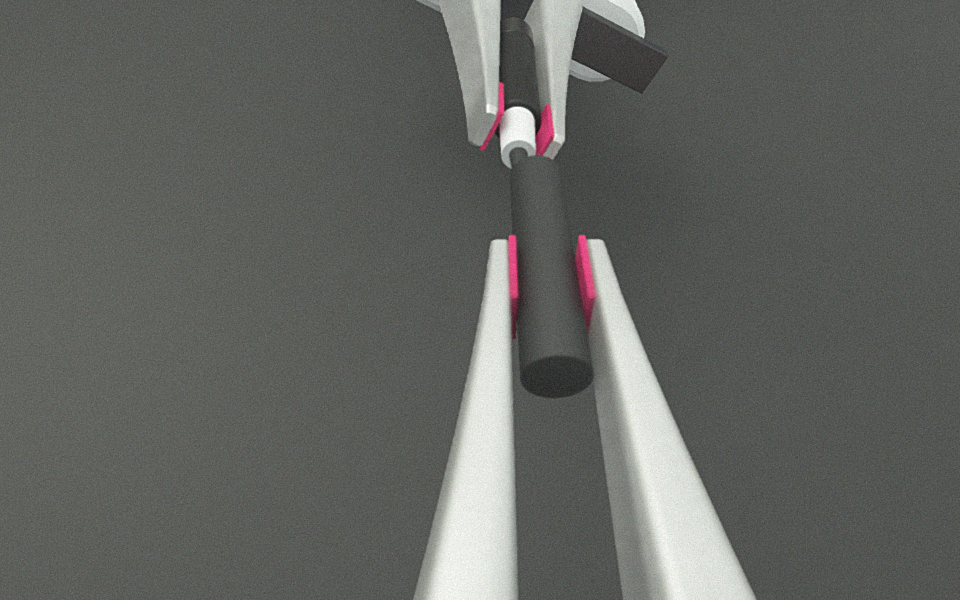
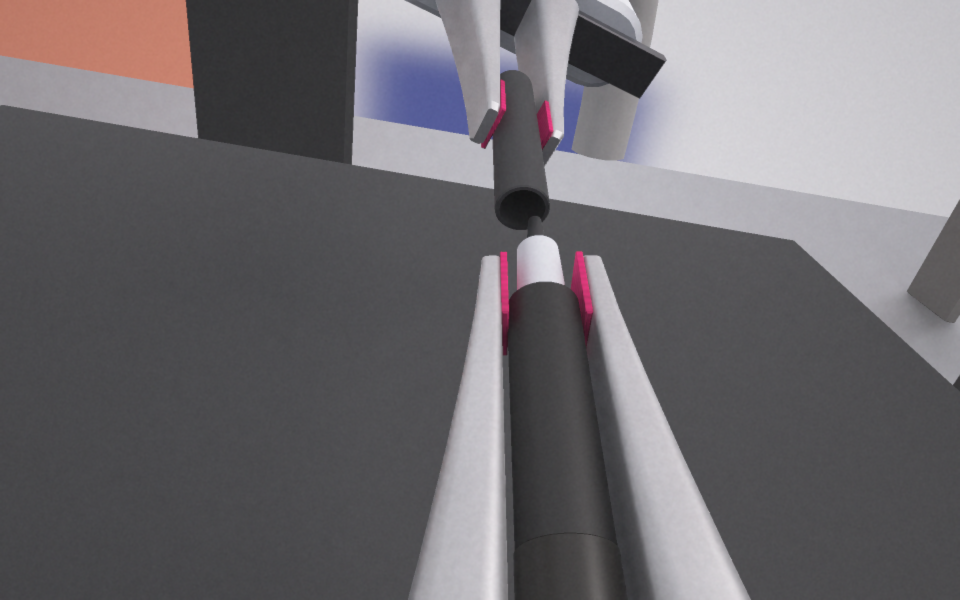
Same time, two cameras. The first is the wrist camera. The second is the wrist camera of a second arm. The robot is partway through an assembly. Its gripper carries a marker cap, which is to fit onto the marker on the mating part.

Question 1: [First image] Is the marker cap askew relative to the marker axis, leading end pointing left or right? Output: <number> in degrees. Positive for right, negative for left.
-1

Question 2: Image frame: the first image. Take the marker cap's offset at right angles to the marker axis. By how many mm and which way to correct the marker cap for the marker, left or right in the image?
3.6 mm left

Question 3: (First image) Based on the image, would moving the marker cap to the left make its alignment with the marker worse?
No

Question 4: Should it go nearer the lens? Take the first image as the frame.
No

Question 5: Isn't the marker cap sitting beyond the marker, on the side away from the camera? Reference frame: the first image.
No

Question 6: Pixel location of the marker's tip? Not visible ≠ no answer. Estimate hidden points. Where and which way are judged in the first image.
(519, 179)

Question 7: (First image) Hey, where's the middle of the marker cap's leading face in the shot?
(535, 176)

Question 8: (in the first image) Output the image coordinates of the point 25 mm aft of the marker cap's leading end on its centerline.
(543, 249)

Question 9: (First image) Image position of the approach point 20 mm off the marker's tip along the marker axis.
(522, 235)

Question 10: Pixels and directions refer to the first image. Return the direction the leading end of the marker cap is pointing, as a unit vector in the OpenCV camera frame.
[0.01, -0.73, 0.69]

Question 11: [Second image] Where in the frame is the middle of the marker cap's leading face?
(522, 209)

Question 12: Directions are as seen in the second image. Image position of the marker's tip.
(534, 221)

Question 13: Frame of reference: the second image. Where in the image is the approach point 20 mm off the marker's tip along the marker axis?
(529, 170)

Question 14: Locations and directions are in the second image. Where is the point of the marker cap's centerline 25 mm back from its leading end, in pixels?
(516, 147)

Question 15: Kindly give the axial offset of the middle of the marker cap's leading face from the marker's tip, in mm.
0.8

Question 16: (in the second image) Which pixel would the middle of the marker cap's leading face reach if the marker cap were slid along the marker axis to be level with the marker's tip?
(522, 211)

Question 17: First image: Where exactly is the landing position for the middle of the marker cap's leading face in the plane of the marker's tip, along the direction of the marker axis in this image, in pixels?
(535, 174)
